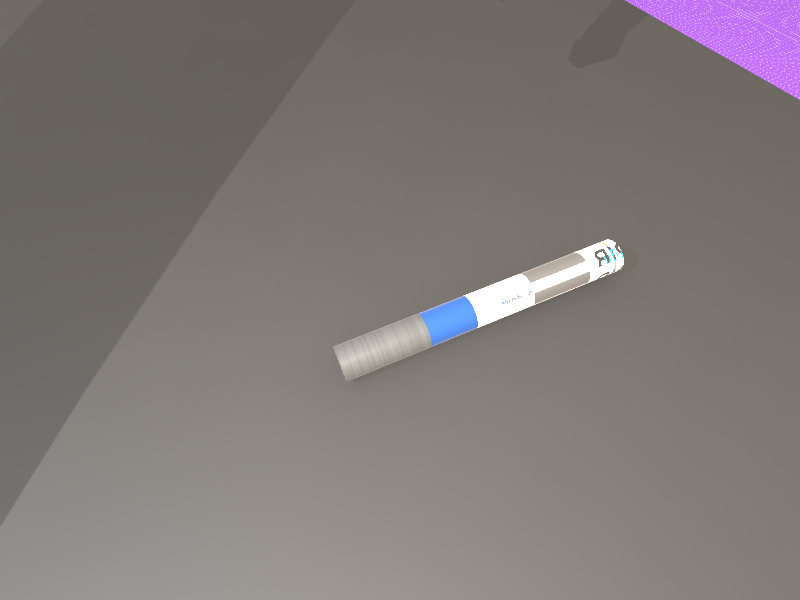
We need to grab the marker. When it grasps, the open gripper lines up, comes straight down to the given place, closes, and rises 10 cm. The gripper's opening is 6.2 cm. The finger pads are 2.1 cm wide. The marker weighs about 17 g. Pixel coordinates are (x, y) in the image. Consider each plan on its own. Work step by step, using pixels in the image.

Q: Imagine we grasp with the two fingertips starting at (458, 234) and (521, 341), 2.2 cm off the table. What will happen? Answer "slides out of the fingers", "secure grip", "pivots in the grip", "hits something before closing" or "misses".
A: Way in: clear.
Between the pads: nothing. They close 0.5 cm short of it.
Answer: misses

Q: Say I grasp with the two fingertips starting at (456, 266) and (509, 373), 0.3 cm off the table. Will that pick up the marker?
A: Way in: clear.
The fingers overlap it by 1.3 cm from their tips.
Width at the pads: 1.7 cm
Once gripped, the pads press on it head-on.
Weight: about 17 g
Center of mass: (482, 306), 0.1 cm horizontally from the middle of where it's gripped
The pads can hold that.
Answer: Yes
